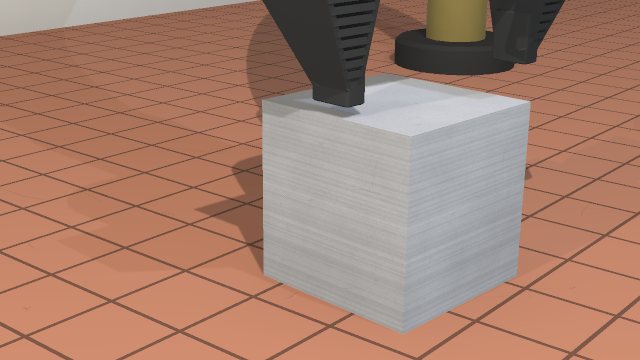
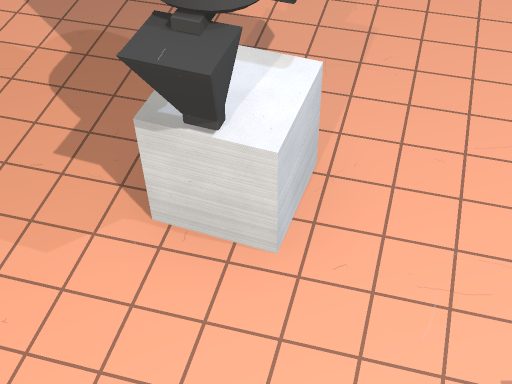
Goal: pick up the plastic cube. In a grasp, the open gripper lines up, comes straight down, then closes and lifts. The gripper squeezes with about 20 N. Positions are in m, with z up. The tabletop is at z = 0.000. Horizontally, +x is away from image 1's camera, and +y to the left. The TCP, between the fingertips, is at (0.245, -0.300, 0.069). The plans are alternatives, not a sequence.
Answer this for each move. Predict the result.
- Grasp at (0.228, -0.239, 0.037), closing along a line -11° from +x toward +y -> It slips out as the fingers close.
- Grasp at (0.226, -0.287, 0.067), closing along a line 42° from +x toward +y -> The fingers miss it, and close on air.
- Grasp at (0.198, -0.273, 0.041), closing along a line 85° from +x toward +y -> It slips out as the fingers close.
